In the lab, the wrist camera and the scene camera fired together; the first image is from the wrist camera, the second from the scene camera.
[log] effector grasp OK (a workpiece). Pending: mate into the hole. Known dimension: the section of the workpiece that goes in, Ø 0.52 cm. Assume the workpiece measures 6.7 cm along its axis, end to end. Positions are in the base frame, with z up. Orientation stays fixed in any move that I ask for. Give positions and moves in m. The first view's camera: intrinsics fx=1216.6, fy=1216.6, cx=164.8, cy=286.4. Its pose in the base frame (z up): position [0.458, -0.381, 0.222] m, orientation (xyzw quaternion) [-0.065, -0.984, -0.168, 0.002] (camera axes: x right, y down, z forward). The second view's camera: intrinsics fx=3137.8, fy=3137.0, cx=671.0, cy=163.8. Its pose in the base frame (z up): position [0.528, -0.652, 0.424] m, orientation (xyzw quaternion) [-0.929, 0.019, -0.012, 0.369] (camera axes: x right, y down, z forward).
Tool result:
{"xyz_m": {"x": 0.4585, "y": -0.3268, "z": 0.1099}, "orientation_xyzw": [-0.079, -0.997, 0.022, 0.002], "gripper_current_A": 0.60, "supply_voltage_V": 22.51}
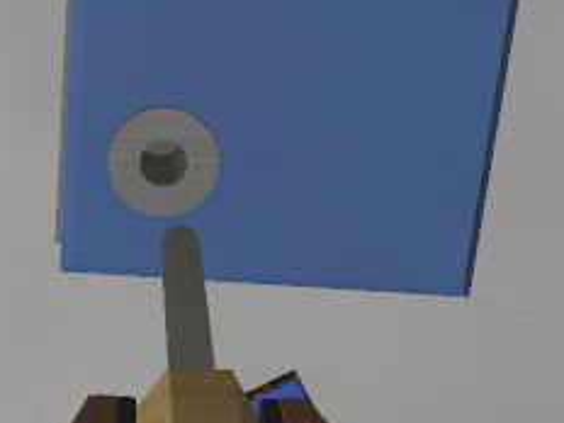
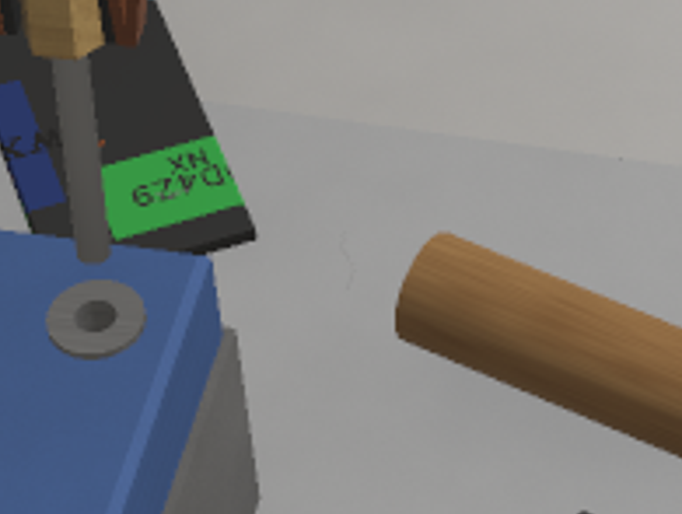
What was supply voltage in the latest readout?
22.51 V
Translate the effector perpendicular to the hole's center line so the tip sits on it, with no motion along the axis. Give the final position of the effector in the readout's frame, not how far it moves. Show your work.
Now at {"x": 0.4585, "y": -0.3268, "z": 0.1099}
Move by {"x": 0.0008, "y": -0.0106, "z": 0.0000}
x: 0.4585 + 0.0008 = 0.4593
y: -0.3268 - 0.0106 = -0.3374
z: 0.1099 + 0.0000 = 0.1099
So: {"x": 0.4593, "y": -0.3374, "z": 0.1099}
